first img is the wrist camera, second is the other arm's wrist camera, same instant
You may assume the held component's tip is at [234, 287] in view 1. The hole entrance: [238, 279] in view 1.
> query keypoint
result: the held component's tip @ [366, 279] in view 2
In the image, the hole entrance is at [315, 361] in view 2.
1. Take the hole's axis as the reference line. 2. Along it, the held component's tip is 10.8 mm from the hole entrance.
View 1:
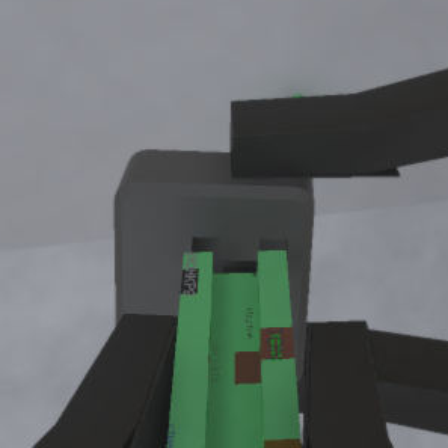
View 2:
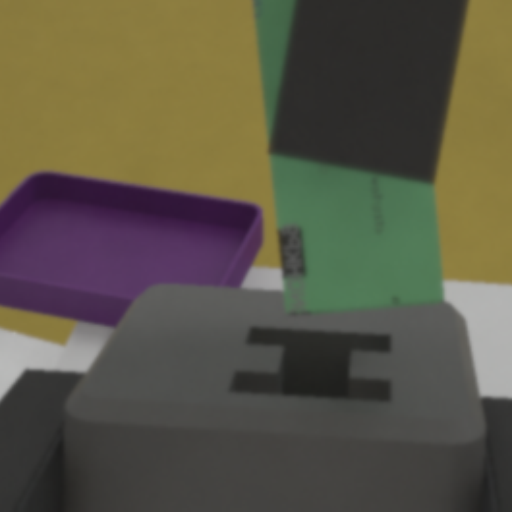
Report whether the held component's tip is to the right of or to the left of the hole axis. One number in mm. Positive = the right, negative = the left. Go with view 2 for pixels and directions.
6.0

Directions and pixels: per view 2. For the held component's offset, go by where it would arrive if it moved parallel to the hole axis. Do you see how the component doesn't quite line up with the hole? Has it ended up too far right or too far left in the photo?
It's ended up too far right.

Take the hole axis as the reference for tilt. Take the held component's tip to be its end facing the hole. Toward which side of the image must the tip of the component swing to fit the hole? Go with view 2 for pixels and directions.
Left

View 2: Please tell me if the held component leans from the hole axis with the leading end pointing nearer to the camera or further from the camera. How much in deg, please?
3° further

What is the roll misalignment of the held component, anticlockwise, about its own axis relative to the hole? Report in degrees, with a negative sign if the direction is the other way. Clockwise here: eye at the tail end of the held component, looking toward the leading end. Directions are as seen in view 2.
1

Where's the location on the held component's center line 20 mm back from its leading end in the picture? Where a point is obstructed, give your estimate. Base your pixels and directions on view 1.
[234, 374]

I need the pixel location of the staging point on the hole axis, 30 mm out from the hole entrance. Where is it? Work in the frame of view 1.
[228, 387]

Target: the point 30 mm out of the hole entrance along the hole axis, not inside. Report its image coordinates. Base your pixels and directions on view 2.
[325, 128]

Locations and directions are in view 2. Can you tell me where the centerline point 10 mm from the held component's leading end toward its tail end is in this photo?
[358, 203]

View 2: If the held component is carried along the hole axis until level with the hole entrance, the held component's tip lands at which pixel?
[362, 363]

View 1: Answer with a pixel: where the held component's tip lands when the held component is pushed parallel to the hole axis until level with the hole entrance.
[238, 254]
